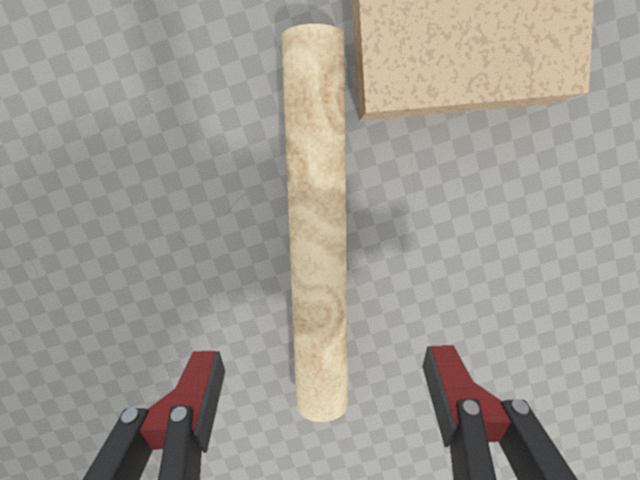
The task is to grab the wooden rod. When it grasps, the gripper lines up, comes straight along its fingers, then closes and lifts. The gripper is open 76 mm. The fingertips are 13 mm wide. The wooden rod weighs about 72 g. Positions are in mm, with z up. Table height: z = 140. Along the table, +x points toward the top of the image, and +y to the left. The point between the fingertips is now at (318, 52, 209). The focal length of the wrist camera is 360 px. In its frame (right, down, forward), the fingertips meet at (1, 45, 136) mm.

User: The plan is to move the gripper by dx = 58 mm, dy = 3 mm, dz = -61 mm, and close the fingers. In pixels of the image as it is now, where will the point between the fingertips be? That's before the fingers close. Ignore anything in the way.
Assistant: (316, 194)

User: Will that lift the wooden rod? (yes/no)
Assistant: yes

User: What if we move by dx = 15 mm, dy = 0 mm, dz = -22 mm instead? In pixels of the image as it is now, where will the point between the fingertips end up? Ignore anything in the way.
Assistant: (322, 299)

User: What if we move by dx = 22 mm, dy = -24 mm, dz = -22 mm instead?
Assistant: (379, 283)

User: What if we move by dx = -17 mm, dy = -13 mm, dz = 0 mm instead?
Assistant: (357, 398)
